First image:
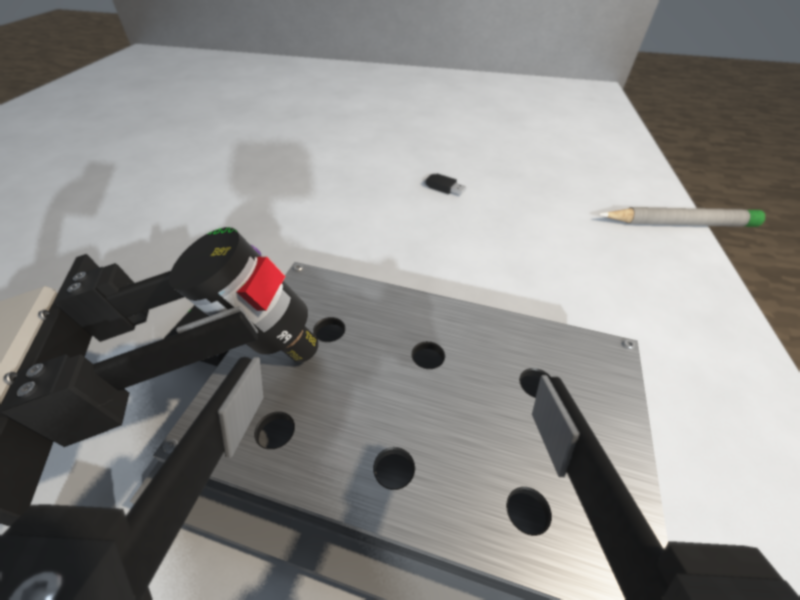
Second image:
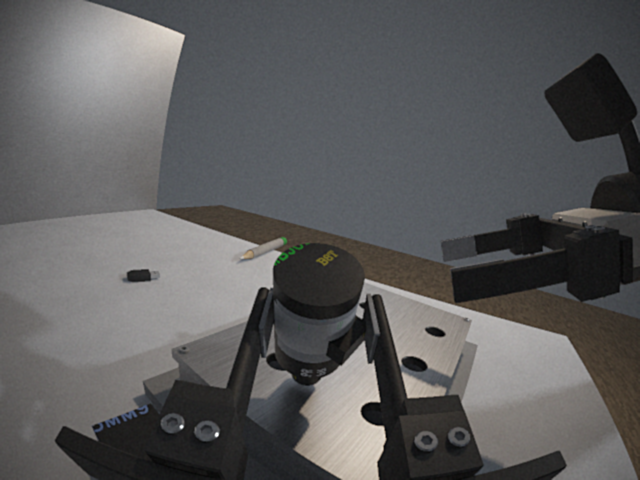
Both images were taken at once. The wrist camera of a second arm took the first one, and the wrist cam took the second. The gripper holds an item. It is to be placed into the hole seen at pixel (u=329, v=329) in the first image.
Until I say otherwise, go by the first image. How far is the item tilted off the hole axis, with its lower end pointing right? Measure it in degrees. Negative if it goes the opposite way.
23
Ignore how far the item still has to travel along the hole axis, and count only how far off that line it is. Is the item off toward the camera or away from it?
toward
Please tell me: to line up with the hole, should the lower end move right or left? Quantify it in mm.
Right, 14.6 mm
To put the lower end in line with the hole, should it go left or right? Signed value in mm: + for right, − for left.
14.6
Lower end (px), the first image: (305, 349)
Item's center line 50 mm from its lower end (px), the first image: (242, 291)
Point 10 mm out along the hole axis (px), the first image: (327, 317)
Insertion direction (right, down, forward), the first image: [-0.02, 0.68, 0.73]
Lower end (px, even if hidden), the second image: (306, 372)
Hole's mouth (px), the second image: (281, 361)
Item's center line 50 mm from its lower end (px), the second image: (314, 312)
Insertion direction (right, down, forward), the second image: [-0.16, 0.96, 0.22]
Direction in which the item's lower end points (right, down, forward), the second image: [-0.09, 0.80, 0.59]
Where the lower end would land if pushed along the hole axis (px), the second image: (305, 380)
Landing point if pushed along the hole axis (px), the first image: (307, 355)
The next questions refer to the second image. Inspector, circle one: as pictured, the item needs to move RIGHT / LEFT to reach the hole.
Left
